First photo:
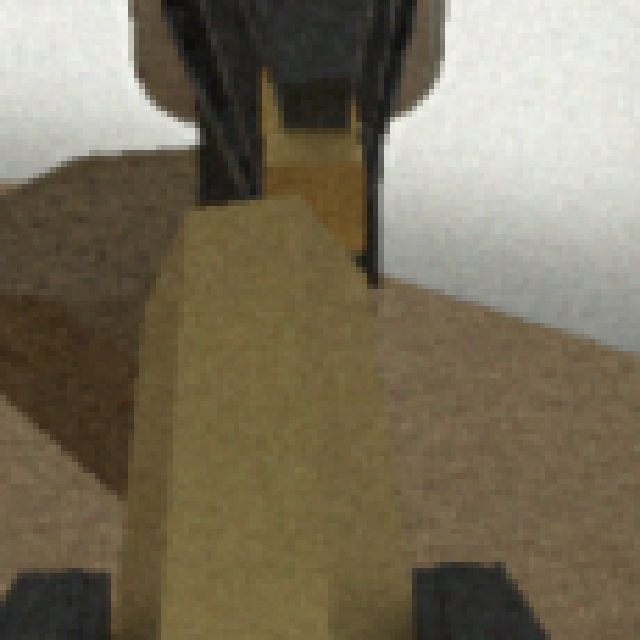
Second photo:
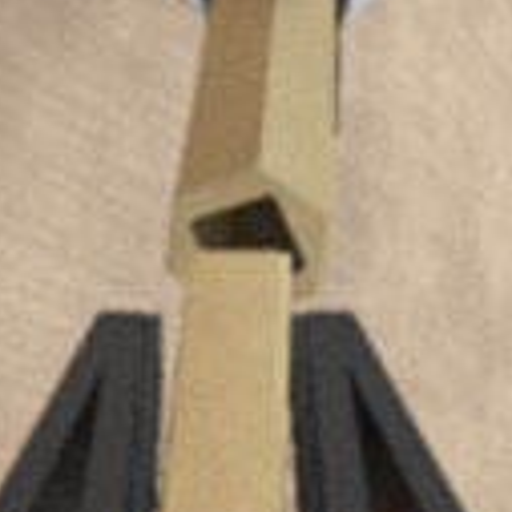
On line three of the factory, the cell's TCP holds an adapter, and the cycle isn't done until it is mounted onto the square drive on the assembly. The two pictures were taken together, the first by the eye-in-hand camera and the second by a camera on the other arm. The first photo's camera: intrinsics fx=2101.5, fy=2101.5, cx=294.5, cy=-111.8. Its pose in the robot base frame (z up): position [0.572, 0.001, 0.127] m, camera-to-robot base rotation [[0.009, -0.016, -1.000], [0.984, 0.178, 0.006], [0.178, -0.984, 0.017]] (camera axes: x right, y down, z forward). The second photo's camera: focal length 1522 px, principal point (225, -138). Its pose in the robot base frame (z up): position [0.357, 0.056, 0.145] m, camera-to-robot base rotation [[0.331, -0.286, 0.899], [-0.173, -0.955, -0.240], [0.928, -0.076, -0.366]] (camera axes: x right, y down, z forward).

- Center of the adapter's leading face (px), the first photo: (256, 289)
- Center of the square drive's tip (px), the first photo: (314, 208)
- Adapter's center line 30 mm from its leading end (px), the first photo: (260, 578)
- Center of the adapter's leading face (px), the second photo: (247, 245)
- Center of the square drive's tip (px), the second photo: (239, 295)
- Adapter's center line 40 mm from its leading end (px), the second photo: (271, 15)
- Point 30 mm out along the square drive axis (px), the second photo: (253, 81)
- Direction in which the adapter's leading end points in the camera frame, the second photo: [-0.07, 0.32, -0.95]
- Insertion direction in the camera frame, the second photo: [-0.05, 0.31, -0.95]
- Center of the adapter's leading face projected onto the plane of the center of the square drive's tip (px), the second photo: (241, 346)
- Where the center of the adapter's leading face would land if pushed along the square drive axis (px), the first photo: (255, 207)
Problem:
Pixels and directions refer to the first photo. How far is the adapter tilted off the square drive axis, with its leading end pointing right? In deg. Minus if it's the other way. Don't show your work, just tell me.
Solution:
0
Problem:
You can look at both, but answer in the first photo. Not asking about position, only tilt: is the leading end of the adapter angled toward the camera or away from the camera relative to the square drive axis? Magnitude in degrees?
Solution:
Away, 1°
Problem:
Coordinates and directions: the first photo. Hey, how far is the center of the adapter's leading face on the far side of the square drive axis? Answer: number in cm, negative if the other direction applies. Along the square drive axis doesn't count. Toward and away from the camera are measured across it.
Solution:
-0.03
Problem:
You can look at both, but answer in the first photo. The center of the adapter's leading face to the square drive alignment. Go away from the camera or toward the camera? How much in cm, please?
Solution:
Away, 0.03 cm
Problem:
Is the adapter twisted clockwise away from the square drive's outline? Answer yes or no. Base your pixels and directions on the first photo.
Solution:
Yes
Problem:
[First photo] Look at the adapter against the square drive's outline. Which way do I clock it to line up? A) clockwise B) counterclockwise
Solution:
B
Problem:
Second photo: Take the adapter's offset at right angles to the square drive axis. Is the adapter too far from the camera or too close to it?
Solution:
Too far from the camera, by 3.8 mm.
